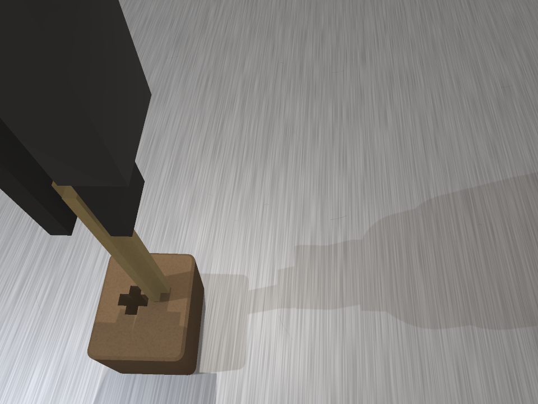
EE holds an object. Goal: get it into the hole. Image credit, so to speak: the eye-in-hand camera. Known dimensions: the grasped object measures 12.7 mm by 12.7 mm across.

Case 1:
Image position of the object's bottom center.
(157, 288)
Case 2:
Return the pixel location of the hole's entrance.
(133, 300)
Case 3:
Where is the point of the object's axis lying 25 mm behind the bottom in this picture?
(143, 270)
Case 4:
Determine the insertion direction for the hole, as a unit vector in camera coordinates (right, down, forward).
[-0.03, 0.52, 0.86]
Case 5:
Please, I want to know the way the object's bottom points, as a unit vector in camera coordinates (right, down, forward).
[0.01, 0.52, 0.85]
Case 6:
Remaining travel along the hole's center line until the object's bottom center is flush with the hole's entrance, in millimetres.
1.8 mm
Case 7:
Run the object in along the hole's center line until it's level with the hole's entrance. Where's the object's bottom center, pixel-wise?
(158, 289)
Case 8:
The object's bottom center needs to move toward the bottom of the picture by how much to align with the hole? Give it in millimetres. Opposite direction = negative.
5.2
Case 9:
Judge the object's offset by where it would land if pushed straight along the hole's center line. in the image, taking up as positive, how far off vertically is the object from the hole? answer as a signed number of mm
+5.2 mm
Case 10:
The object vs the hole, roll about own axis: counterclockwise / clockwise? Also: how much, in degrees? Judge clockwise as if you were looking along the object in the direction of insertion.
0°
